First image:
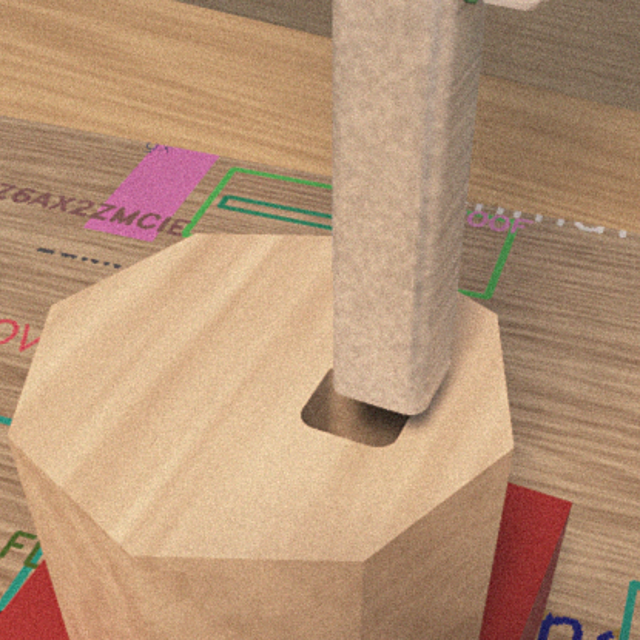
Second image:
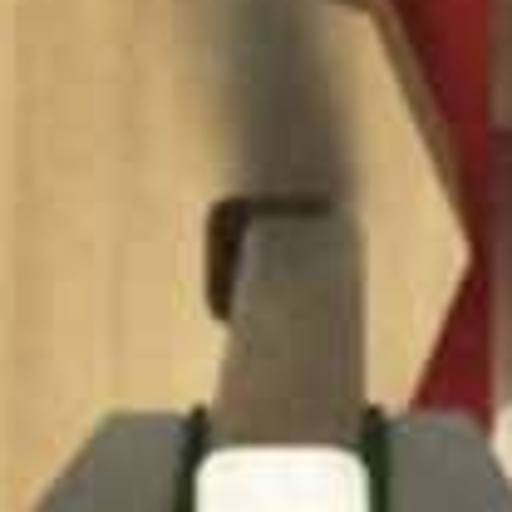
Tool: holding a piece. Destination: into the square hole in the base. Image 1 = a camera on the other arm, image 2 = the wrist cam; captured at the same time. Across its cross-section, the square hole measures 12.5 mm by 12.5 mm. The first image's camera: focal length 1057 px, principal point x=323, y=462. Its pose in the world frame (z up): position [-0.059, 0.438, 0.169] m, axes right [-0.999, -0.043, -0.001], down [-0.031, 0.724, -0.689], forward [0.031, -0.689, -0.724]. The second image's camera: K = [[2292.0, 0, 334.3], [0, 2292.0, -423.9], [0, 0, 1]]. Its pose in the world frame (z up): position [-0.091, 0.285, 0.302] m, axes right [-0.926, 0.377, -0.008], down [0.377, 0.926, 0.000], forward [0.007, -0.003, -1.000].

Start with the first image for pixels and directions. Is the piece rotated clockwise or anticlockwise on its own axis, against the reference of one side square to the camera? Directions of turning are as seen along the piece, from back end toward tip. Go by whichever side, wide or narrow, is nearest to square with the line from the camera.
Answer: clockwise

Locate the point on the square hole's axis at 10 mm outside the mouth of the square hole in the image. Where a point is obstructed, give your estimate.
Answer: x=363, y=341

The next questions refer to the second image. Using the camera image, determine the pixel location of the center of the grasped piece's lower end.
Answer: x=306, y=278

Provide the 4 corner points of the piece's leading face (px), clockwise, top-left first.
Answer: x=245, y=216, x=367, y=216, x=367, y=339, x=245, y=339

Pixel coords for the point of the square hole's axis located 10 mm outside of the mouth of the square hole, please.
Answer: x=266, y=293

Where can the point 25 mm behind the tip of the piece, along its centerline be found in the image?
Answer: x=297, y=369

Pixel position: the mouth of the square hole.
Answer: x=269, y=261

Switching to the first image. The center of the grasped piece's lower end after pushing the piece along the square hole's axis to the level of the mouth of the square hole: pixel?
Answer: x=389, y=411

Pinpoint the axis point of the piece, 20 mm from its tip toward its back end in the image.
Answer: x=399, y=229

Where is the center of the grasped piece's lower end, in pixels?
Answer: x=392, y=374

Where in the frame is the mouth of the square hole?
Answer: x=361, y=404

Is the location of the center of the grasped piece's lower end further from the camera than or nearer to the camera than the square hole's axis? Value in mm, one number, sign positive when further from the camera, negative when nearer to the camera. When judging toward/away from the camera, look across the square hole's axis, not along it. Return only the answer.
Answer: -1.0

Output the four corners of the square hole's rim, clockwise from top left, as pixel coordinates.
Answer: x=335, y=359, x=427, y=387, x=389, y=452, x=293, y=422

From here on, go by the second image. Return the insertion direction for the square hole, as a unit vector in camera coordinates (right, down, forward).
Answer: [0.01, 0.00, 1.00]

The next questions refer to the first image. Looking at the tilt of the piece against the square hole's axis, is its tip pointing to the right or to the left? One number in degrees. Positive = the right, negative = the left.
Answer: 0

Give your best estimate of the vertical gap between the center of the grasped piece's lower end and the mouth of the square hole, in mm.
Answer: 6.1 mm

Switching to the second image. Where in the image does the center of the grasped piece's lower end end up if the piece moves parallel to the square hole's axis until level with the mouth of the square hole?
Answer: x=307, y=258

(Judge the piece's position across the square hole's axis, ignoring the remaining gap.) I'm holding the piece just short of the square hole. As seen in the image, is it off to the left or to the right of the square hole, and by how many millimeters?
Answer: To the right, 3.6 mm

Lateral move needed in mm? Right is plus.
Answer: -3.6 mm
